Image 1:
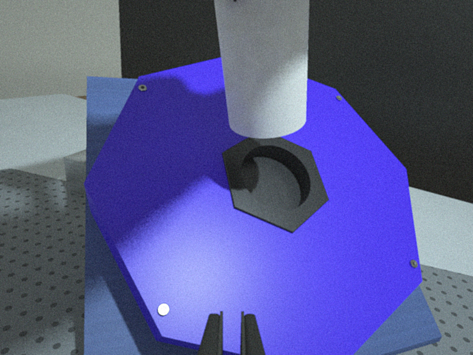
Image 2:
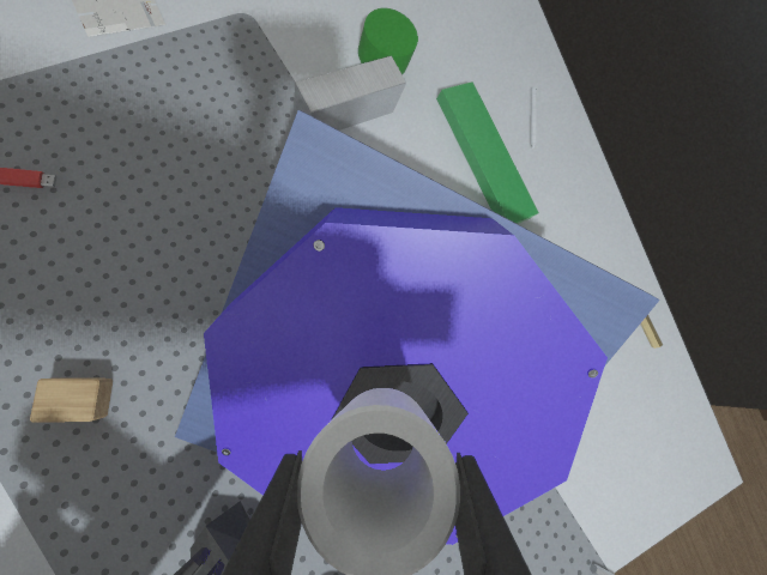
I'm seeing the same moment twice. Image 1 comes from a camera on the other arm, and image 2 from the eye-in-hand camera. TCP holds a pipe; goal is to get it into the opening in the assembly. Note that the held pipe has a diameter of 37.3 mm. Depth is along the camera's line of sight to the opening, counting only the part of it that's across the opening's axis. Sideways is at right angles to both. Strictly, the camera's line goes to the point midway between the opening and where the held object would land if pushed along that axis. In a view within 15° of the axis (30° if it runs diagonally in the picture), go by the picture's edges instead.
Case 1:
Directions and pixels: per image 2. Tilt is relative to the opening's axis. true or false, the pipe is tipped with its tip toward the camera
false
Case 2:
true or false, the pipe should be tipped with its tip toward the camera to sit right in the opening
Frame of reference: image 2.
true
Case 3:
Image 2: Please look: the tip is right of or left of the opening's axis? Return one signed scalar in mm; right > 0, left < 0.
-7.5
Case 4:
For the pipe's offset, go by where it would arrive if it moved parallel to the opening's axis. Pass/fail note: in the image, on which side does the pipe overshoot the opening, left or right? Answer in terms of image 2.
Left
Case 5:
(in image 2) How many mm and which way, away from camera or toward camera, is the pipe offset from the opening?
19.6 mm toward the camera.
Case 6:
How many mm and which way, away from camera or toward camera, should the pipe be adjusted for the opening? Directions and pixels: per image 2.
19.6 mm away from the camera.
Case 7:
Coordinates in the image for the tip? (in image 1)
(267, 120)
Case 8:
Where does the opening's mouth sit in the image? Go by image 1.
(276, 176)
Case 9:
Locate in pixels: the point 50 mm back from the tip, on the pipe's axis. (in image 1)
(261, 5)
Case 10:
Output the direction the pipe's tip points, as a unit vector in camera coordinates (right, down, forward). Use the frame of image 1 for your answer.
[0.10, 0.81, 0.57]
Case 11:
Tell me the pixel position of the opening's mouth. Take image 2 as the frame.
(399, 417)
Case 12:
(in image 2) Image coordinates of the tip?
(383, 436)
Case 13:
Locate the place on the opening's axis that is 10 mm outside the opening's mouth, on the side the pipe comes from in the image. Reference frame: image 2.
(400, 432)
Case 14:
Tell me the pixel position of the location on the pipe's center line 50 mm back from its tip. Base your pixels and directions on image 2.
(380, 470)
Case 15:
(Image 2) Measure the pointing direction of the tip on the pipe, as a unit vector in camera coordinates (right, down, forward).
[0.02, 0.19, 0.98]
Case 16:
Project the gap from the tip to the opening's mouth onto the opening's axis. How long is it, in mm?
33.4 mm
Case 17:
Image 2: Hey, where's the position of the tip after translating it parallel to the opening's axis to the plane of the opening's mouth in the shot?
(383, 385)
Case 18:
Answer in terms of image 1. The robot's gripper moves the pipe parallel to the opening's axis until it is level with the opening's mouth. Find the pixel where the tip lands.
(246, 156)
